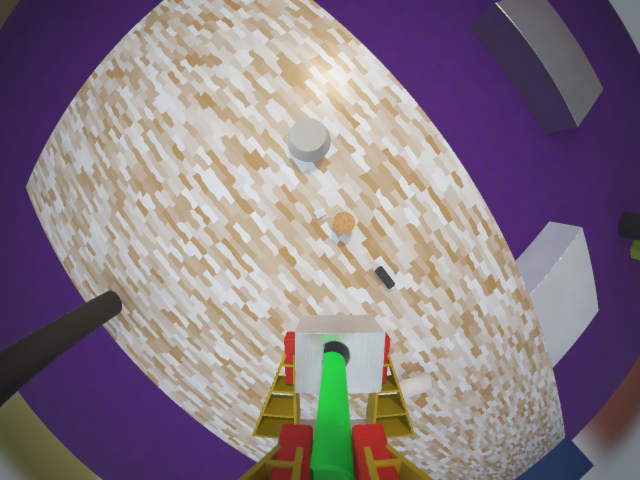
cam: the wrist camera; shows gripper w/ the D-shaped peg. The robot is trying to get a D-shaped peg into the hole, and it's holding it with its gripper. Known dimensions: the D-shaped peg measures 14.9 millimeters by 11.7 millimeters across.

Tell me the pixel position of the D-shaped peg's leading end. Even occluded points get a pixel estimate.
(331, 363)

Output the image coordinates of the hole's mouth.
(333, 356)

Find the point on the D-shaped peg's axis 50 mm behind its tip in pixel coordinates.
(329, 413)

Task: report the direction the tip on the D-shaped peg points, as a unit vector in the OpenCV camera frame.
[0.06, 0.05, 1.00]

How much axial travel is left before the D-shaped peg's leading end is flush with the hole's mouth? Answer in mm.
0.3 mm

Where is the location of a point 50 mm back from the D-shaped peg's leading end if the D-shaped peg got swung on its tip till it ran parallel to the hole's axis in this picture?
(335, 413)

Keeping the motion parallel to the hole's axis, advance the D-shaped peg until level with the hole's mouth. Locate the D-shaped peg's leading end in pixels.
(331, 363)

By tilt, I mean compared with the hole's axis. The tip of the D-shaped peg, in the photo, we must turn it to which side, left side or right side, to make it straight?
left

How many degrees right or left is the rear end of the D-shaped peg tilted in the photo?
2° left.

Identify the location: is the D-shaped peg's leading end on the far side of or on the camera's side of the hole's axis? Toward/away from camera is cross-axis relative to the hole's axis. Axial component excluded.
far side

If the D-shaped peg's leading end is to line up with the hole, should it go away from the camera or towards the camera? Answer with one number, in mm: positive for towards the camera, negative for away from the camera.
4.2
